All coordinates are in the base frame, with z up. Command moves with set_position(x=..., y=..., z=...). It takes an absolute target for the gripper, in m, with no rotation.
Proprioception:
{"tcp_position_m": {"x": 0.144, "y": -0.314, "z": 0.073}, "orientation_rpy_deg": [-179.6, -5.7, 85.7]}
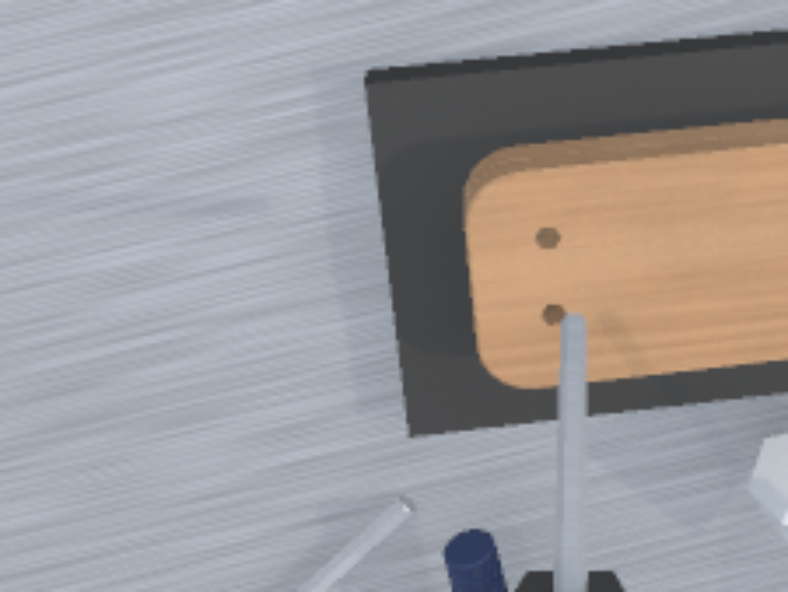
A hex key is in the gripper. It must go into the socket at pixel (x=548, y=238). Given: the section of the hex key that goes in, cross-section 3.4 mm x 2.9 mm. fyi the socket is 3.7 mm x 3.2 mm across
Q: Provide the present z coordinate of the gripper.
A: 0.073
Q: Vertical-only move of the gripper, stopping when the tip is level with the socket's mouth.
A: set_position(x=0.144, y=-0.314, z=0.060)
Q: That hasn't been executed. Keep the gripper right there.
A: set_position(x=0.144, y=-0.314, z=0.073)
